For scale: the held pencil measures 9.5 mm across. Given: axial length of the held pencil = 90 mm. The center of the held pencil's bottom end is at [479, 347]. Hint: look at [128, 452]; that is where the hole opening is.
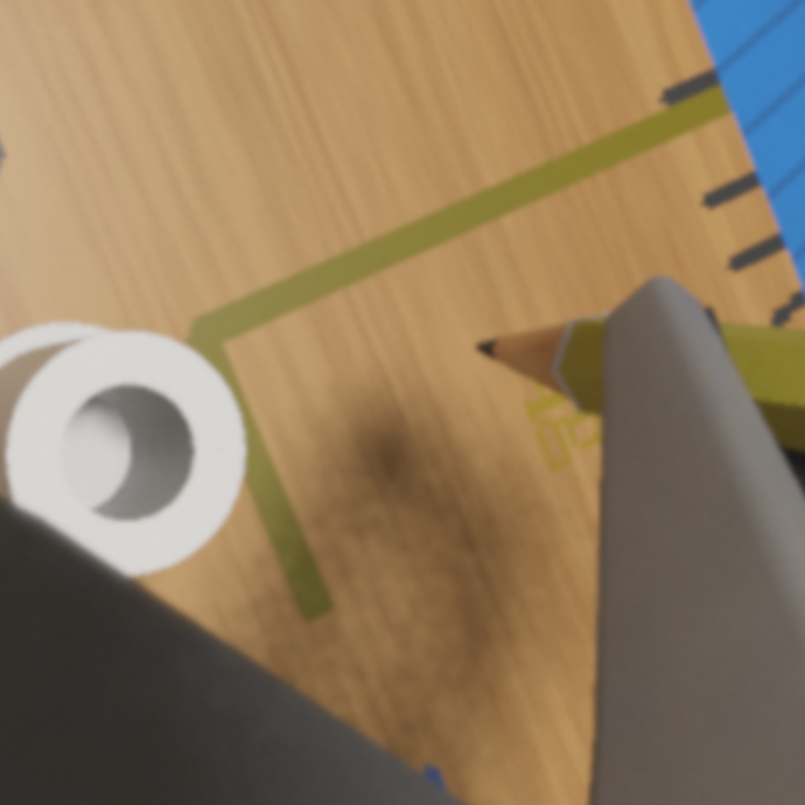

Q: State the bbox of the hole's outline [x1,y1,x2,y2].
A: [60, 383, 195, 521]
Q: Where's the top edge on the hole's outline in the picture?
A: [126, 383]
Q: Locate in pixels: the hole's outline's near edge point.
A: [60, 456]
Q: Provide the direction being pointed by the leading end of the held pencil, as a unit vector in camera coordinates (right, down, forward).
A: [-0.54, -0.02, 0.84]
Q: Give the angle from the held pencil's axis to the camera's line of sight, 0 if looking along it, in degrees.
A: 32 degrees
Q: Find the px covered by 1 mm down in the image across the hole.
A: 10.8
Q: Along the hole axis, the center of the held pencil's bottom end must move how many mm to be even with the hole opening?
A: Unclear from nearly end-on: about 4 to 25 mm. A side view would help.
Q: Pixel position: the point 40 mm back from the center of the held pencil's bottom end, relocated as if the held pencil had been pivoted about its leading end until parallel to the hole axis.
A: [689, 327]
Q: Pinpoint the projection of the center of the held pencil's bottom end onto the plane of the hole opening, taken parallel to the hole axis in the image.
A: [434, 351]
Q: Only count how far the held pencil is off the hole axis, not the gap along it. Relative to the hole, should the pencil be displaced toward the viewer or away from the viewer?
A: Toward the viewer
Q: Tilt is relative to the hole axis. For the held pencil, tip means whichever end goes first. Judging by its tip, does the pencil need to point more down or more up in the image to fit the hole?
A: down
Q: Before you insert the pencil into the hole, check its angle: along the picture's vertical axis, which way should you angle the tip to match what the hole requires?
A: Down
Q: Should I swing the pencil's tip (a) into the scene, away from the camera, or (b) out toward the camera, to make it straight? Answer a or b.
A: a
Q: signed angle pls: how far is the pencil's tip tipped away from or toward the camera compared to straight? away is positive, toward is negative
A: -7°
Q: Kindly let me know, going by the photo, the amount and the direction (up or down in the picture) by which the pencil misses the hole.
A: Up, 8.2 mm
